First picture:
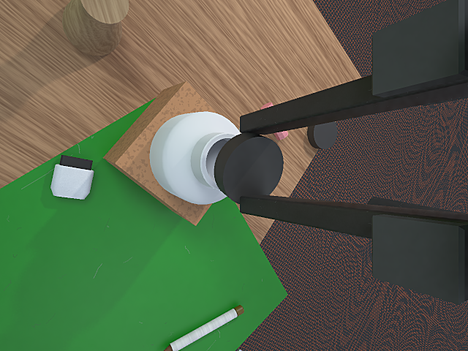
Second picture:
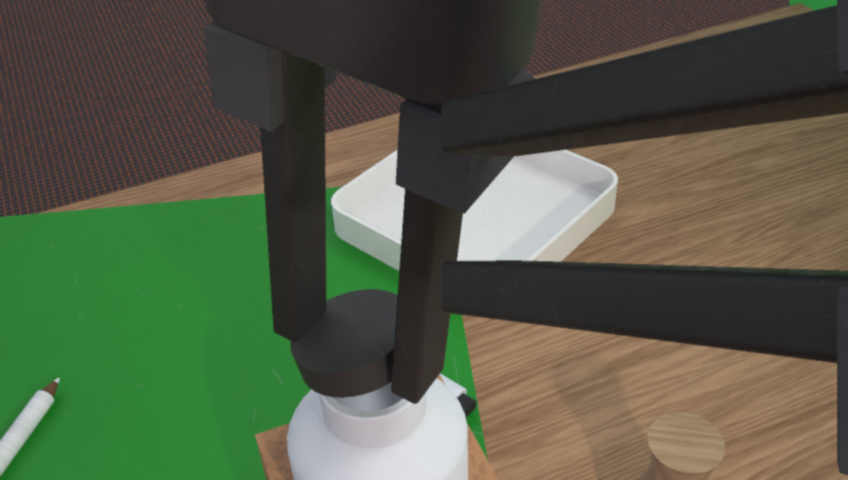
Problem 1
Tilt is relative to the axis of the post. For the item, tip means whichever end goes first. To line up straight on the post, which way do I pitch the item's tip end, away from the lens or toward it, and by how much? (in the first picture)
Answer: Away from the lens, 3°
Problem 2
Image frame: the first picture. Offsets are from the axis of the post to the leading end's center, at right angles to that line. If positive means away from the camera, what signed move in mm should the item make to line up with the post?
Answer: -4 mm
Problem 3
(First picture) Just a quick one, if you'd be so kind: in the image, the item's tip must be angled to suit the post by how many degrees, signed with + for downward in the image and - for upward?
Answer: +13°
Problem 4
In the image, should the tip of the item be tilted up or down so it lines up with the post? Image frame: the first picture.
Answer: down
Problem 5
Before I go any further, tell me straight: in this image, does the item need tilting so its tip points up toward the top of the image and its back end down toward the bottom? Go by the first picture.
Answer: No
